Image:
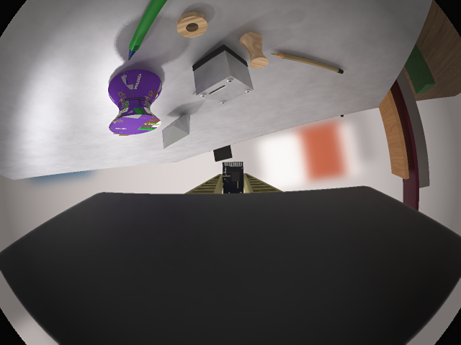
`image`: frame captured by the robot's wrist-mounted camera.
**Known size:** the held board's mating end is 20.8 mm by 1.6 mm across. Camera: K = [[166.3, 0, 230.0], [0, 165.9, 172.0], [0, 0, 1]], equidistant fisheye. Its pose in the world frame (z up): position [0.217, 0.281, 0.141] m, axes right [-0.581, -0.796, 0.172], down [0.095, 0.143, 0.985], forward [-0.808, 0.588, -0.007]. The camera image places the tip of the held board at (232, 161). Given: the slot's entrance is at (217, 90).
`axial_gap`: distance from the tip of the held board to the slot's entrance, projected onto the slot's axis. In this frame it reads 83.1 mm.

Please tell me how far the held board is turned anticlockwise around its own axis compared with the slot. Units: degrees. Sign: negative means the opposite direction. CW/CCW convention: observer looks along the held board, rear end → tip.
-36
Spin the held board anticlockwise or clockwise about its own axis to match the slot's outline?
Anticlockwise
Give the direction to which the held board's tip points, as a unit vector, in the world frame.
[-0.15, -0.08, -0.99]
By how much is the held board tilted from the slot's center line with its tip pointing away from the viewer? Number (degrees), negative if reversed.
4
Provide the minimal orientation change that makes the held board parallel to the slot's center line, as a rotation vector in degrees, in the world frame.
[4, -8, 0]
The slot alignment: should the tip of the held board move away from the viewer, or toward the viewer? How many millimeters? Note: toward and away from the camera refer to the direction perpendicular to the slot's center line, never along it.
Can't tell exactly from this view: probably between 3.0 mm toward and 8.0 mm away. A closer look or another angle would help.
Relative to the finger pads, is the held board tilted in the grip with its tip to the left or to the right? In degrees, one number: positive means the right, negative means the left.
0
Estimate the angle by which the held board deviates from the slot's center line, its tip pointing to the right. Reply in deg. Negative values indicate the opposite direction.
8
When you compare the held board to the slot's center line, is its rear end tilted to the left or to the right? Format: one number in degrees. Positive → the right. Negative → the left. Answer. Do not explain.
-8
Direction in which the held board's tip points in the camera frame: [-0.02, -1.00, 0.08]
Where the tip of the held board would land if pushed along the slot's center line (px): (219, 88)
